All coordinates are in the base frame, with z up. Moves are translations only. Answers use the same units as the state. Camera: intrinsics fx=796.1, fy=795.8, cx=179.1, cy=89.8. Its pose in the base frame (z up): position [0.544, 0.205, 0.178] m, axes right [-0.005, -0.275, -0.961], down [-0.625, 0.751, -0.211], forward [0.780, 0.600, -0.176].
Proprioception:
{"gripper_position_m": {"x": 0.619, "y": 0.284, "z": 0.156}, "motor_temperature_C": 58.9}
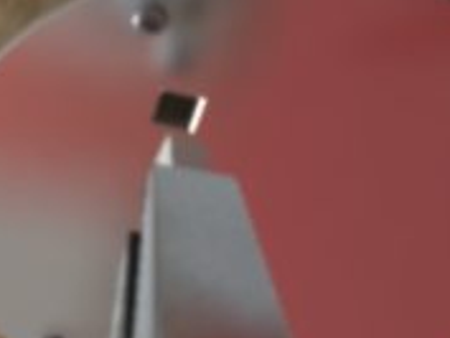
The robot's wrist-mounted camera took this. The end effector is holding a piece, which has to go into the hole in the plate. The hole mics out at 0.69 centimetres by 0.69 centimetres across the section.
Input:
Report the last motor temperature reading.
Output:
58.9 C
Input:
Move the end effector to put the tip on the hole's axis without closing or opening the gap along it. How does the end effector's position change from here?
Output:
{"x": 0.000, "y": 0.002, "z": 0.000}
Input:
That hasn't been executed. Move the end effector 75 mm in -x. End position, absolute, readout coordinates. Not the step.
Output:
{"x": 0.544, "y": 0.284, "z": 0.156}
